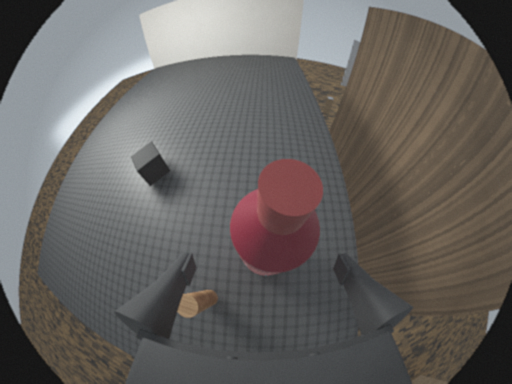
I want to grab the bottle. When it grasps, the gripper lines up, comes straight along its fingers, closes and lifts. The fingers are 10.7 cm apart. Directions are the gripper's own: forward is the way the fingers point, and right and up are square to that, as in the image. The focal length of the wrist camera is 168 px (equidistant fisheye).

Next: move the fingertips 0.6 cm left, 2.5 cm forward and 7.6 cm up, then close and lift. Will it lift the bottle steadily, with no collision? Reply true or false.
true

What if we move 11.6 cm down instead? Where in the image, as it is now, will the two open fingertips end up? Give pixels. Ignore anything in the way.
(216, 325) and (304, 325)

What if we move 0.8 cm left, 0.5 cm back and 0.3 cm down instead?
(183, 267) and (326, 269)
